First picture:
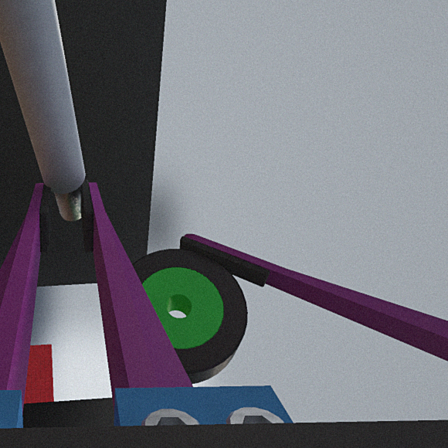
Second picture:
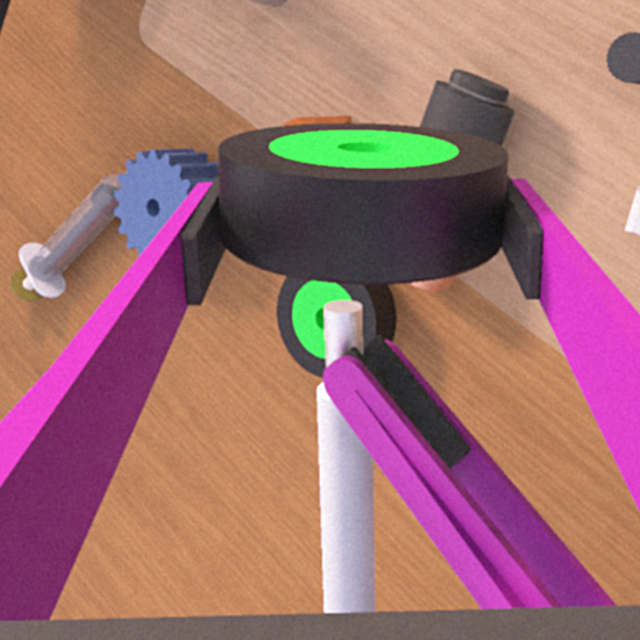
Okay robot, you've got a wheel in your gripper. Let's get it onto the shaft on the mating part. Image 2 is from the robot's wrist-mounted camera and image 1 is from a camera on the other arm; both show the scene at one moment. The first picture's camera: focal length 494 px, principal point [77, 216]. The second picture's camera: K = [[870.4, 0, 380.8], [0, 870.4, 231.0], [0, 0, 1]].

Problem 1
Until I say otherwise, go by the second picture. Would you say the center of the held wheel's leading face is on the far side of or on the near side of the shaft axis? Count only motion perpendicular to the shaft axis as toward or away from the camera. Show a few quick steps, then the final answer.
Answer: The second picture: leading end at [361, 238], shaft at [343, 306]
The first picture: leading end at [178, 305], shaft at [72, 210]
Let g be the gap along the axis, d the offset away from the second picture's camera, and s the offset to the right in the second picture
s ≈ 3.9 mm
In the second picture it looks 11.4 mm out along the axis: 0.93 g + 0.35 d = 11.4
In the first picture it looks 42.0 mm out along the axis: 0.52 g - 0.58 d + 0.63 s = 42.0
Solving: g = 28.4 mm, d = -42.8 mm
So: Near side
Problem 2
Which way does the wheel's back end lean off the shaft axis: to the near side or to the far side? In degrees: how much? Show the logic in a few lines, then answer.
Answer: If it were straight, the wheel would be seen about 74° from end-on
It's seen about 73° from end-on
Its back end leans 74 - 73 = 1° to the near side, so its leading end points to the far side
So: 1 degree to the near side
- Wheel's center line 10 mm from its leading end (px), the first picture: [177, 316]
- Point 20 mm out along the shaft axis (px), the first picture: [79, 237]
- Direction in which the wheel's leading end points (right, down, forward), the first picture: [-0.11, -0.53, -0.84]
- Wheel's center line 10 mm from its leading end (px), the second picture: [363, 181]
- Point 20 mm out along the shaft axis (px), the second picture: [341, 221]
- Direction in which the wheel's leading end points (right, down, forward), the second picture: [-0.03, 0.96, 0.29]
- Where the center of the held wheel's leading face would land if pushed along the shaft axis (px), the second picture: [364, 391]
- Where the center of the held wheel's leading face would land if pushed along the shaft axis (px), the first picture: [184, 274]
